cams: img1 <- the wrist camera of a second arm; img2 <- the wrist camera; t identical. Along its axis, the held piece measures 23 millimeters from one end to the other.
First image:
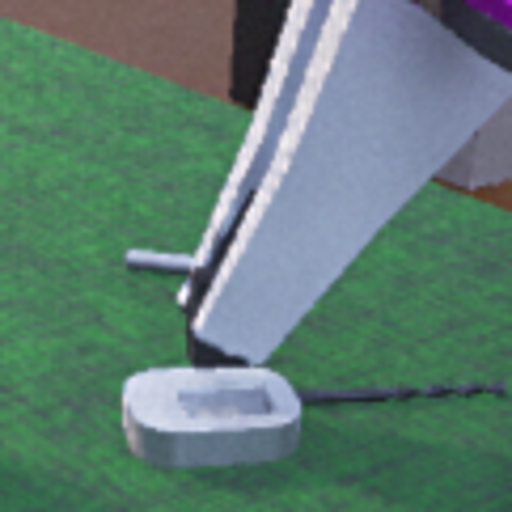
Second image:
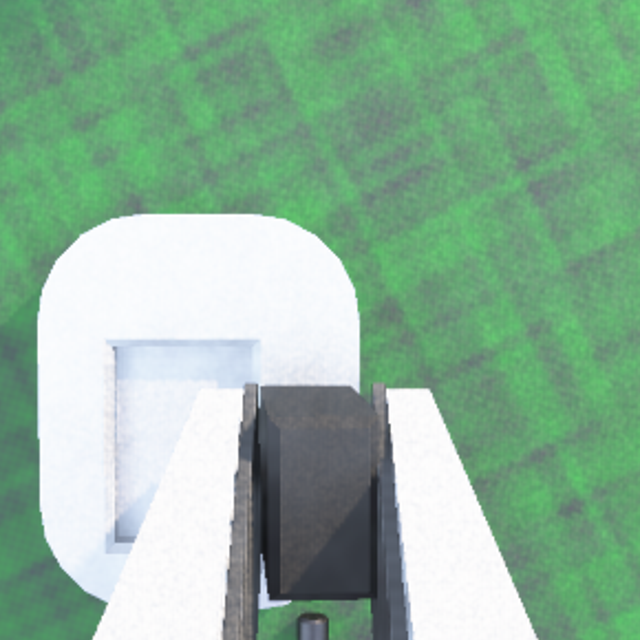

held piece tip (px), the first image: (219, 363)
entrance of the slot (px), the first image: (226, 400)
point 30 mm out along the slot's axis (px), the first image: (234, 278)
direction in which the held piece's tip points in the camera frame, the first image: [-0.03, 0.88, 0.48]
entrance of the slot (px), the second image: (183, 446)
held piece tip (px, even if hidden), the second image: (304, 459)
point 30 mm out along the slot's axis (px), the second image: (152, 513)
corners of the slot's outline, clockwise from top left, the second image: (111, 347), (252, 347), (253, 544), (113, 545)
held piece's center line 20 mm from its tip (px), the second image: (322, 504)
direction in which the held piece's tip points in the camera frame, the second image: [-0.08, -0.08, 0.99]
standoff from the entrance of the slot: 4 mm
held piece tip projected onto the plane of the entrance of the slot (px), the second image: (303, 453)
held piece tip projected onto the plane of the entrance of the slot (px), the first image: (218, 377)
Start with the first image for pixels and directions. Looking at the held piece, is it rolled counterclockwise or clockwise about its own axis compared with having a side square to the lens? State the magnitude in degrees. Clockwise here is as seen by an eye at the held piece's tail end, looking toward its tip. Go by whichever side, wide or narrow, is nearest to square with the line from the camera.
Hard to tell from this view: somewhere between 7 deg clockwise and 25 deg counterclockwise. I'd look again from closer, or from another side.
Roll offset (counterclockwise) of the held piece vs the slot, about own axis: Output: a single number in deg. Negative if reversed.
0
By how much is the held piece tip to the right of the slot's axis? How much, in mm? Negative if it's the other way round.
-2
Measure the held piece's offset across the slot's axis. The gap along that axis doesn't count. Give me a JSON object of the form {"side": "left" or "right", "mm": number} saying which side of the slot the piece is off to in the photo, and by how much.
{"side": "left", "mm": 2}
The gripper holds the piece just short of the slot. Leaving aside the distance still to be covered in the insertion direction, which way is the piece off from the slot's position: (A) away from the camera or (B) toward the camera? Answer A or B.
A
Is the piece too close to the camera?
No.
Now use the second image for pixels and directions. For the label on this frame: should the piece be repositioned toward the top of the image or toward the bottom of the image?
Top
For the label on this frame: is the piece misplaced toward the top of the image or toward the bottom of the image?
Bottom
